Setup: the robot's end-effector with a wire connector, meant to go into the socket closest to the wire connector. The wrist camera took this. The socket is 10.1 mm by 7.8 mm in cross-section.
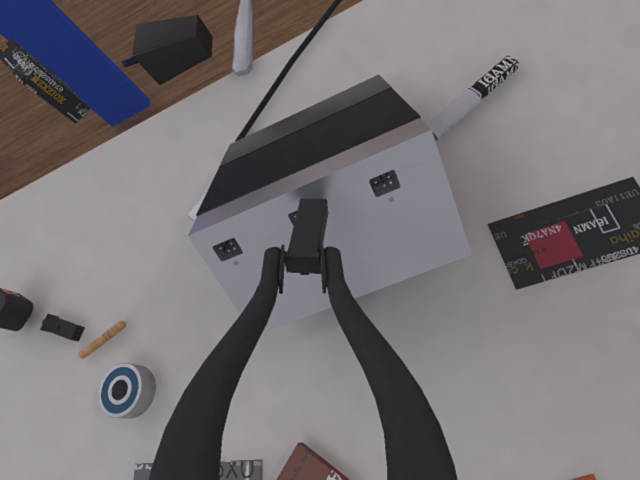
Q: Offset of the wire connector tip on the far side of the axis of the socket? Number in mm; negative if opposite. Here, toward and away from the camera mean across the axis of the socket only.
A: -7.9

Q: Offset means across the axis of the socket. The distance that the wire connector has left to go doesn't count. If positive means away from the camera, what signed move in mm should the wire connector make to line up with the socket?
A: +7.9 mm

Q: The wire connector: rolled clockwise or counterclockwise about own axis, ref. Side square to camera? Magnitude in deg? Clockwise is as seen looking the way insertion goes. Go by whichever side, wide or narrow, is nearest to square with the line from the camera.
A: 14° counterclockwise

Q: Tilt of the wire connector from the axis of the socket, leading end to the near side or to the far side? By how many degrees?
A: 17° to the near side

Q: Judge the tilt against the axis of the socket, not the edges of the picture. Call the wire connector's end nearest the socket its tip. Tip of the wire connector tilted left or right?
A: Right

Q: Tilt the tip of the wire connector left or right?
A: Left

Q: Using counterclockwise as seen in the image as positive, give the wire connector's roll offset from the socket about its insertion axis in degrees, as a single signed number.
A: -20

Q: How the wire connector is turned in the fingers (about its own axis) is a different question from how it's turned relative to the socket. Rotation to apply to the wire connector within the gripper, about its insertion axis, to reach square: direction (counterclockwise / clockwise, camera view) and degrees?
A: clockwise, 6°

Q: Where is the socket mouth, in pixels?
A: (303, 217)

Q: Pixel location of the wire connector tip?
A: (314, 206)

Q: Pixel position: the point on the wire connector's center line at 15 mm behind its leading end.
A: (308, 235)

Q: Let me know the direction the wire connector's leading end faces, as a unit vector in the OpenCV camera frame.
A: [0.14, -0.72, 0.68]

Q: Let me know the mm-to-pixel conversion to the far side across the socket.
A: 2.4

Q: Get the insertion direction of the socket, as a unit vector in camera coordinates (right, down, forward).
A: [-0.02, -0.48, 0.87]

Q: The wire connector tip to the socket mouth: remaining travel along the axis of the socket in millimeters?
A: 7.0 mm

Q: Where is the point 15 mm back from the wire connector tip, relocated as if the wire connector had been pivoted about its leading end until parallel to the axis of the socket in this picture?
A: (315, 224)

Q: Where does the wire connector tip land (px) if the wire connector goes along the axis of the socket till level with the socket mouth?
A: (313, 198)

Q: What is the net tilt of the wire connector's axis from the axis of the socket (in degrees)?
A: 20
